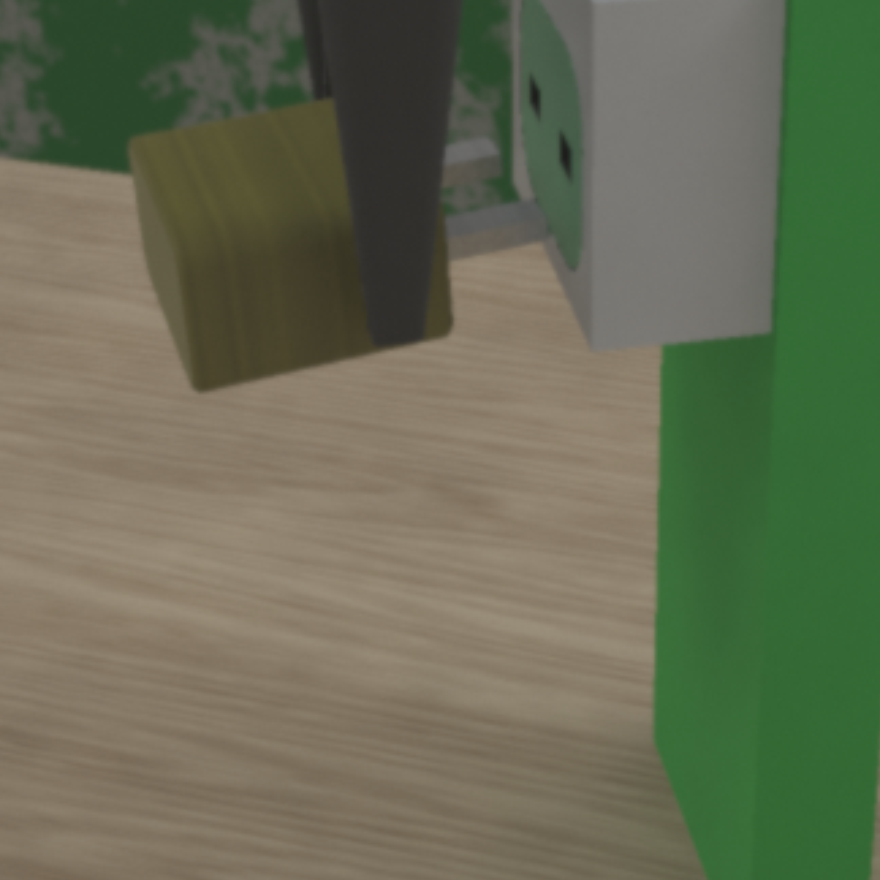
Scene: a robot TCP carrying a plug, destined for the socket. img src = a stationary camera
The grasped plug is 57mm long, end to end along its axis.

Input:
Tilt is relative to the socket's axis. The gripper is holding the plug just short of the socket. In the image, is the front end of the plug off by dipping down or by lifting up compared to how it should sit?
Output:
up
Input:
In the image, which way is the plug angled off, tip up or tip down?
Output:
Tip up
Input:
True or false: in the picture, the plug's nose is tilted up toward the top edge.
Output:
True
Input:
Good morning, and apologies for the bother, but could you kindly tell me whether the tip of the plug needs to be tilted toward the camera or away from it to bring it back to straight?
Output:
Toward
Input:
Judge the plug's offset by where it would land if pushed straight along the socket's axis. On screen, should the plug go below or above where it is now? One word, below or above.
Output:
above
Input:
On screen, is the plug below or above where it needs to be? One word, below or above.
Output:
below
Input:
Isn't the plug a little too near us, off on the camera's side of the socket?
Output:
No
